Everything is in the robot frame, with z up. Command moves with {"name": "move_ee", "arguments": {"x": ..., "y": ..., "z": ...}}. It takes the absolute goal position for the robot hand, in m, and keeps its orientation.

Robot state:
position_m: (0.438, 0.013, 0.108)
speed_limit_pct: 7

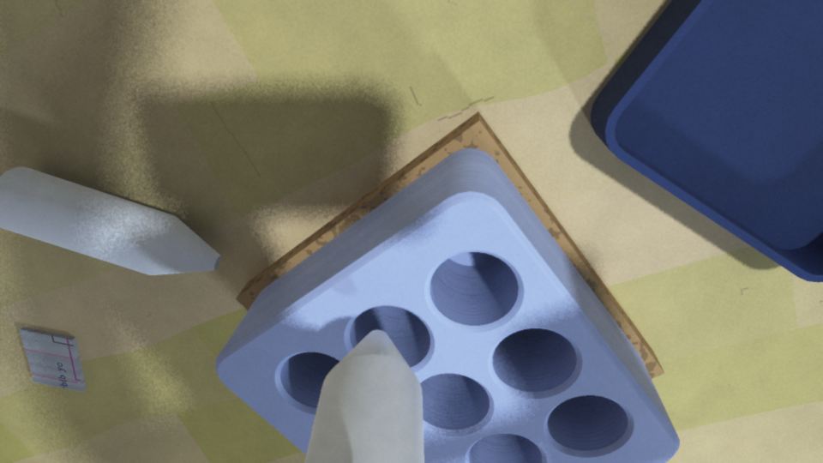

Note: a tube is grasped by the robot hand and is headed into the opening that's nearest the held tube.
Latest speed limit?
7%
